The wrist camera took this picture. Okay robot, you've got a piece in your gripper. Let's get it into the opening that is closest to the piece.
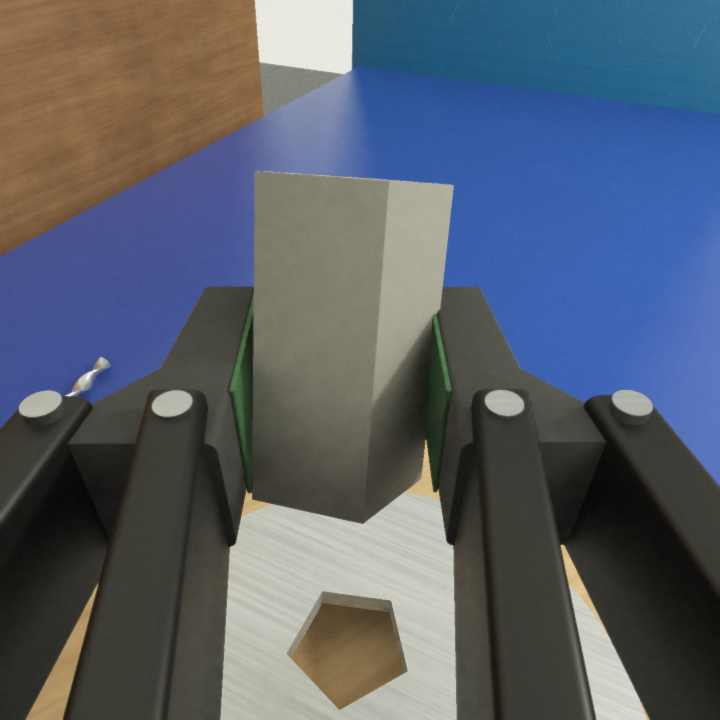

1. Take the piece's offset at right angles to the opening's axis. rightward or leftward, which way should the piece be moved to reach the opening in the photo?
rightward
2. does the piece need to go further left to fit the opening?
no
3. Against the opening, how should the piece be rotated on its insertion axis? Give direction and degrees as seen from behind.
Clockwise 26°
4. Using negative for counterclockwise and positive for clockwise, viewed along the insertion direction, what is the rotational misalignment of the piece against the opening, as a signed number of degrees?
-26°
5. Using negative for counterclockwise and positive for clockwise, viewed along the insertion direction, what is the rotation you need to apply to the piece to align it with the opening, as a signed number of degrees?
+26°
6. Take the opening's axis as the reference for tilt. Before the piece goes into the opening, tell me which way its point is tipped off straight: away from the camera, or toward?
Toward
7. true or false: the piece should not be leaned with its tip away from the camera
false
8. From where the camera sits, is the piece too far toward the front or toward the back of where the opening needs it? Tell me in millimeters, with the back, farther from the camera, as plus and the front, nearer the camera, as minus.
-4 mm
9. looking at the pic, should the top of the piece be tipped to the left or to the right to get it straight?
left
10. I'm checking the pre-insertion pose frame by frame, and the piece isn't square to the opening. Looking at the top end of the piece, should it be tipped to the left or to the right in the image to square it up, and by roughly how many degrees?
To the left, about 2°
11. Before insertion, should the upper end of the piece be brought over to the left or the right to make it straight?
left
